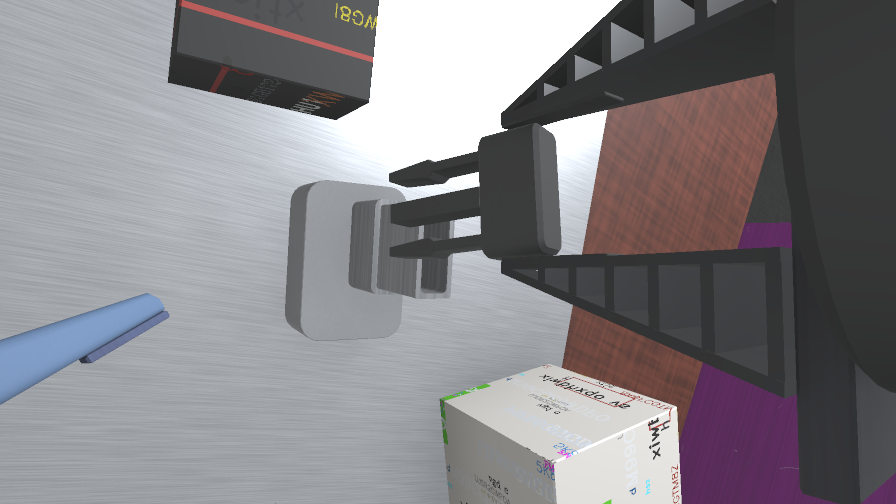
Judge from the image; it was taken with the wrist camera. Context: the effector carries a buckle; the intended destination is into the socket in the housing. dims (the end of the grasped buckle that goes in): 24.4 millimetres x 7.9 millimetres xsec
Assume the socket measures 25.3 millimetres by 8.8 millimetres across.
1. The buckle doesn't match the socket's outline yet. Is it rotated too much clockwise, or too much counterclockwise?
It's rotated too much clockwise.
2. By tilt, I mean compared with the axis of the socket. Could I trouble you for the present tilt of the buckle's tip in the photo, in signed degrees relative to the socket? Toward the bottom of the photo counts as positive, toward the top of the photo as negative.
+9°
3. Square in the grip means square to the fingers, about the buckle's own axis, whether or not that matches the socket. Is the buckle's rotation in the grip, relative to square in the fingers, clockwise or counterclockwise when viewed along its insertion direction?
Clockwise
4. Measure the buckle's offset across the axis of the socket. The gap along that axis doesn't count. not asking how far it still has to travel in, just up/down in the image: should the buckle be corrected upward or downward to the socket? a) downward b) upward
a
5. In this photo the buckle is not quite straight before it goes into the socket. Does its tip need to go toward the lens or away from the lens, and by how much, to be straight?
Away from the lens, 24°
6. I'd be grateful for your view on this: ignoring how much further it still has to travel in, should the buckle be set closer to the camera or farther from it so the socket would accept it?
farther
